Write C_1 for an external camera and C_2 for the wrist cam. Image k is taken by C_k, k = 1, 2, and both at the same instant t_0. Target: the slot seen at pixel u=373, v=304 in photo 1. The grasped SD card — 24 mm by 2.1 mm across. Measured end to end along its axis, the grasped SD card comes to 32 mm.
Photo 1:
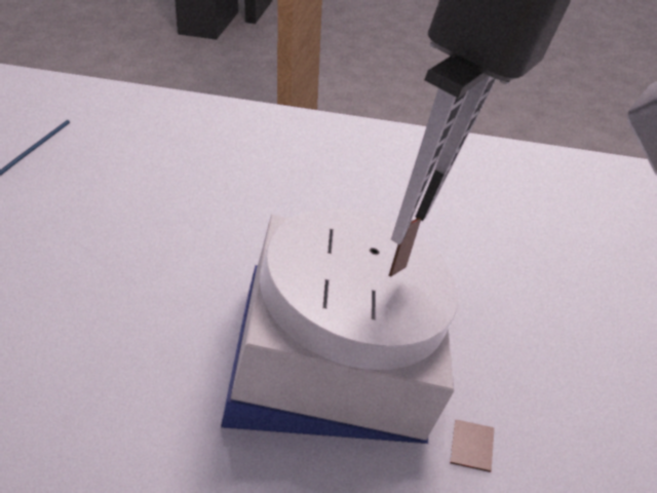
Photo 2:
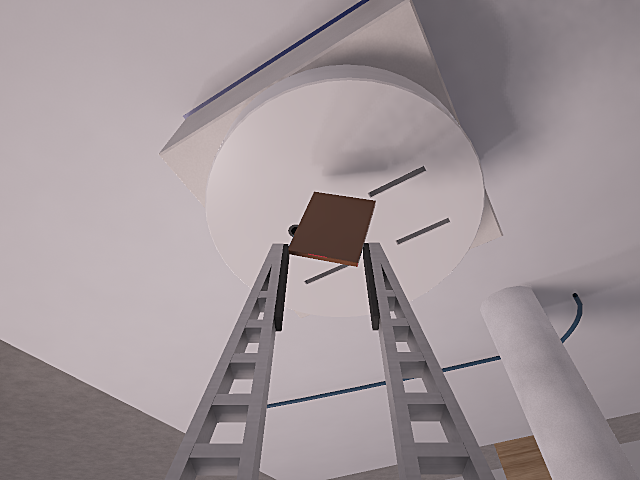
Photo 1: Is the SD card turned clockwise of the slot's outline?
Yes.
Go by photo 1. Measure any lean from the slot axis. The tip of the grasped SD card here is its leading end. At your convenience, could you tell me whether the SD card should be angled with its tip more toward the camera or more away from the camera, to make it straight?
Away
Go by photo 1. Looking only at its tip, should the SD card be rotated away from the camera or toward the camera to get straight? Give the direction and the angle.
Away from the camera, 18°
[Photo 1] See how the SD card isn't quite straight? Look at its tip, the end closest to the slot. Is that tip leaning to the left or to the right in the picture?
Right
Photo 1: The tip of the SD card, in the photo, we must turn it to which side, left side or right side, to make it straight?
left
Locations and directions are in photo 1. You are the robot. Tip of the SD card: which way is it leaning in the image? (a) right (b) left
a
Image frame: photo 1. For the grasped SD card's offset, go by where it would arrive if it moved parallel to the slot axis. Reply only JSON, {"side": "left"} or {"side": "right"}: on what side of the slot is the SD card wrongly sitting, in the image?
{"side": "right"}
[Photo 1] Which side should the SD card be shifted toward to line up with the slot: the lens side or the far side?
the lens side
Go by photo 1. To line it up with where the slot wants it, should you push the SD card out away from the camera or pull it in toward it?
Pull in
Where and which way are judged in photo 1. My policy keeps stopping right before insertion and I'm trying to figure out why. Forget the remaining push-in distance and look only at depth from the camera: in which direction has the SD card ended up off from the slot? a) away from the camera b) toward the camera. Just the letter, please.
a
